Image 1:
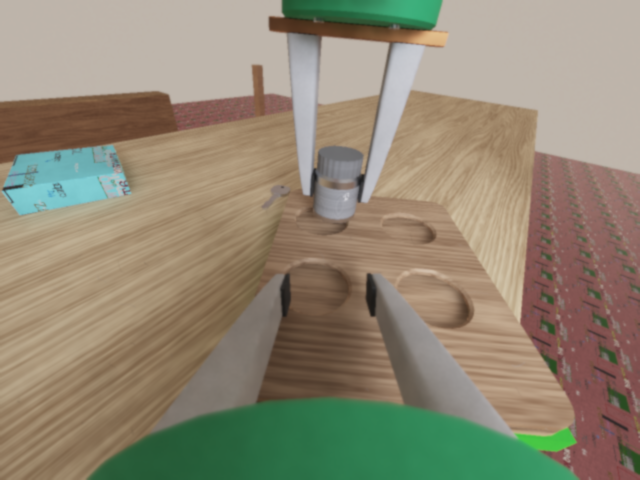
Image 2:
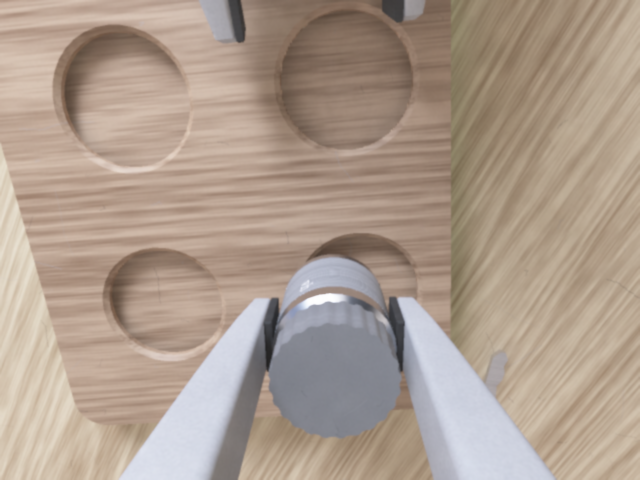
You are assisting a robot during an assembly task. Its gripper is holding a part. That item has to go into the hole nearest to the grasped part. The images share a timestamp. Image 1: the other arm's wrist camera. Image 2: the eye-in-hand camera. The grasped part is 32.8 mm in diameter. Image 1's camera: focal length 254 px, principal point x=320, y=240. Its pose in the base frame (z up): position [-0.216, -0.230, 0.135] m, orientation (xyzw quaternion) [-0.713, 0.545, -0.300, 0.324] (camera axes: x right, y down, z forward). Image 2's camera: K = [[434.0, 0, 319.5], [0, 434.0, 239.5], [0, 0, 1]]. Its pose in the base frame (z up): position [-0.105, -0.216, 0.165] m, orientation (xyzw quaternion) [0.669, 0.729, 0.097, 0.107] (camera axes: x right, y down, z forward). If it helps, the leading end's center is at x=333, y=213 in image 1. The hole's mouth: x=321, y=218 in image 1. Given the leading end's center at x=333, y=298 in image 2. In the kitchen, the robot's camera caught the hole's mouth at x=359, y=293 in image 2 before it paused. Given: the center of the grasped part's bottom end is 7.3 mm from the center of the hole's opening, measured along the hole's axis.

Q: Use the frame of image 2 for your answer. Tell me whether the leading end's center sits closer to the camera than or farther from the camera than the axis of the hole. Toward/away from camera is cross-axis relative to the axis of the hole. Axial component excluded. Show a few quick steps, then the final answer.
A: Image 2: leading end at x=333, y=298, hole at x=359, y=293
Image 1: leading end at x=333, y=213, hole at x=321, y=218
Let g be the gap along the axis, d the offset away from image 2's camera, and s the offset to the right in image 2
s ≈ -9.1 mm
In image 2 it looks 0.3 mm out along the axis: 0.4 g + 0.91 d + 0.07 s = 0.3
In image 1 it looks 4.9 mm out along the axis: 0.84 g + 0.54 d = 4.9
Solving: g = 7.2 mm, d = -2.1 mm
Answer: closer
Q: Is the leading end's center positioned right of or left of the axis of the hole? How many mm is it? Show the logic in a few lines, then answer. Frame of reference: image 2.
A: Leading end at x=333, y=298, hole at x=359, y=293
Gap along the axis ≈ 7.3 mm
Pushed straight in, it lands at x=333, y=289
Its miss has a component of 25.7 px left
Scale that way ≈ 2.81 px/mm
Offset = 25.7 / 2.81 = 9.1 mm
Answer: 9.1 mm left
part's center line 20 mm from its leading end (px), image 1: x=336, y=190
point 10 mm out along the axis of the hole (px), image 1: x=322, y=208
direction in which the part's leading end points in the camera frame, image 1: [-0.07, 0.79, 0.61]
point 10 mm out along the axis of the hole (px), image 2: x=361, y=305
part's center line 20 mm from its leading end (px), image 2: x=333, y=326
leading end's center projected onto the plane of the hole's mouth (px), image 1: x=332, y=221
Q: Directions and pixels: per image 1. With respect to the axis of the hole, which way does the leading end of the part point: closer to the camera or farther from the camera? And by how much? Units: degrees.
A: 0 deg
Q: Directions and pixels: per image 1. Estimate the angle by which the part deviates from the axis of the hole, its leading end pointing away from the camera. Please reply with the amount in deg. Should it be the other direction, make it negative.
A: 0
